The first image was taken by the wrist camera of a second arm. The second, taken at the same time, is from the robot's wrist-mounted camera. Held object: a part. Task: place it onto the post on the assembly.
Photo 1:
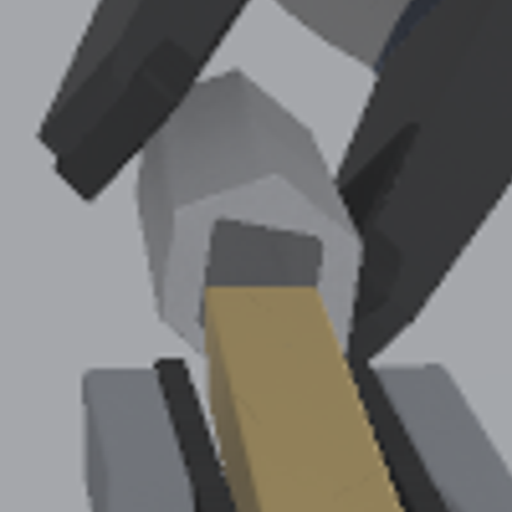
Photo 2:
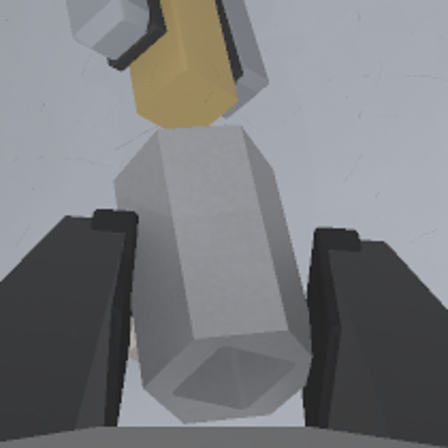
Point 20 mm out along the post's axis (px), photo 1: (234, 244)
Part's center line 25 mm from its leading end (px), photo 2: (228, 349)
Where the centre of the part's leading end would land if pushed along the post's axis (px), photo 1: (280, 345)
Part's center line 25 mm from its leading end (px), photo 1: (227, 175)
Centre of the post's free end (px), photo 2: (187, 106)
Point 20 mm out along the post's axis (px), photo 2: (212, 230)
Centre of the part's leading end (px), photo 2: (193, 173)
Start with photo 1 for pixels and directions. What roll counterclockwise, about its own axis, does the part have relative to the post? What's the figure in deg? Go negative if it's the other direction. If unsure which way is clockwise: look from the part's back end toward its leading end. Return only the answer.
10
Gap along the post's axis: 12 mm
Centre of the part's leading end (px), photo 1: (260, 283)
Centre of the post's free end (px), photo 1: (263, 345)
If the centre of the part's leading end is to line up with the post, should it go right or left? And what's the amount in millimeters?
Left, 1 mm
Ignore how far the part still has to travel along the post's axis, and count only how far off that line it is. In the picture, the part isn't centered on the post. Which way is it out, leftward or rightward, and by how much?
Rightward, 1 mm
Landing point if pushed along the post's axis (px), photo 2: (180, 101)
